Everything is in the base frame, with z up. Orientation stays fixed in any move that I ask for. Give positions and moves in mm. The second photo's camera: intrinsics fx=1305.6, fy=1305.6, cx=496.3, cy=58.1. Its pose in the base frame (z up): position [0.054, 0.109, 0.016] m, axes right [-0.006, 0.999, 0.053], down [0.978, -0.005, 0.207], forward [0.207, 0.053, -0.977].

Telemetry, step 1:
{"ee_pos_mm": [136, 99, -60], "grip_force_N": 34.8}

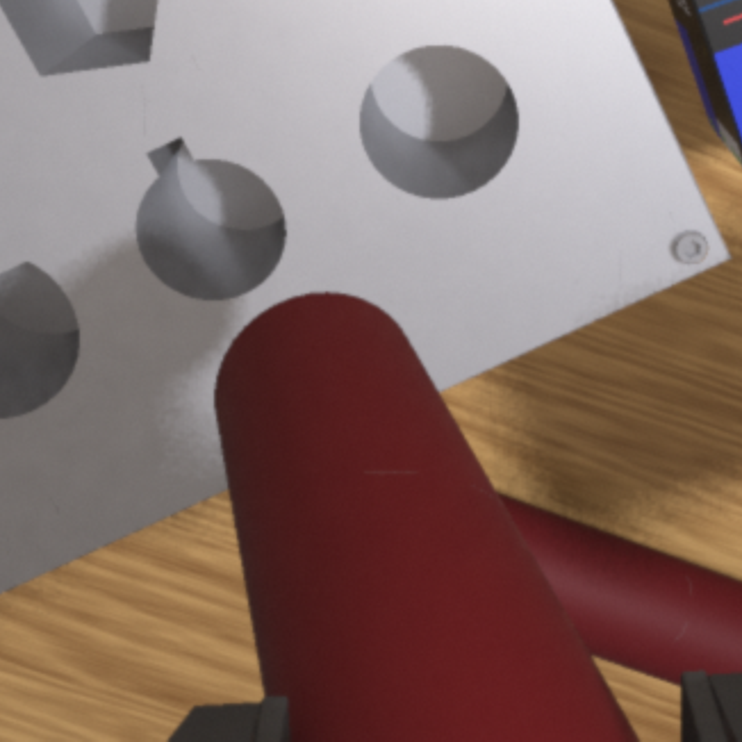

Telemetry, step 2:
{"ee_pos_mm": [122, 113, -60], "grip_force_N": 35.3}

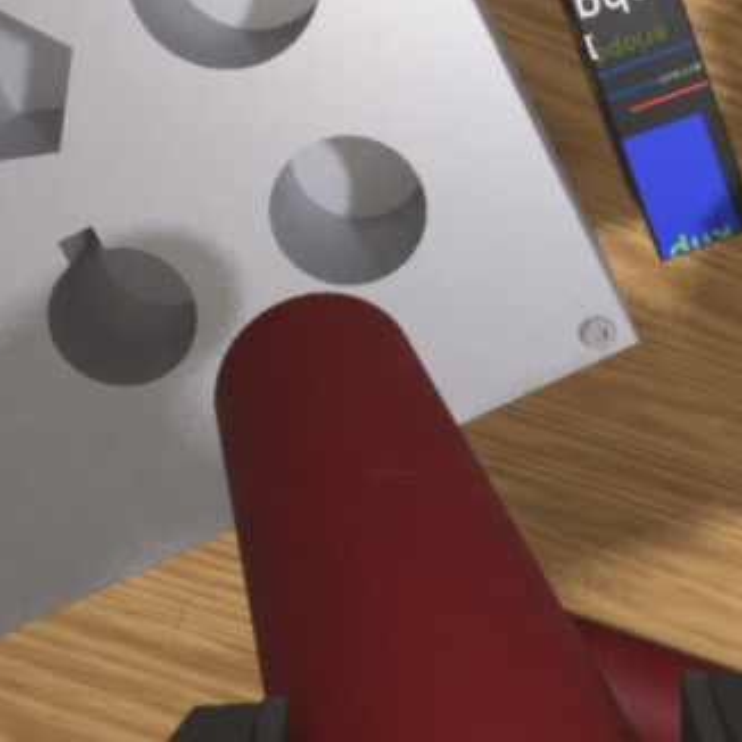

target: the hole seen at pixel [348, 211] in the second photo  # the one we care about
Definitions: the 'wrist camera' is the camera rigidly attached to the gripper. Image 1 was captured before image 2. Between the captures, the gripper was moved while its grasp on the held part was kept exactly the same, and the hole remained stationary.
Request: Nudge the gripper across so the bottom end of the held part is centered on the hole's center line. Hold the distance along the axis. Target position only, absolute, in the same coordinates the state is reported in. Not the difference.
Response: [123, 113, -60]
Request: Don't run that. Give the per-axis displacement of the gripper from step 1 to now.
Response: [-14, 14, 0]
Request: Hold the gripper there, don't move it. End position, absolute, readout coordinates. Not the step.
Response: [122, 113, -60]
